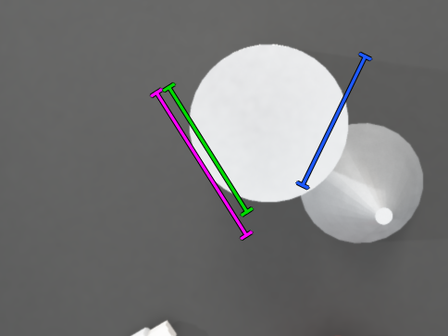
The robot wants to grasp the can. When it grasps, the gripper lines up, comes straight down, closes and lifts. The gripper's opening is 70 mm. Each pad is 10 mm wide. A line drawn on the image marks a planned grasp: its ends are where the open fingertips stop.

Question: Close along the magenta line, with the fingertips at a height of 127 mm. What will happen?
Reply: The fingers miss it, and close on air.
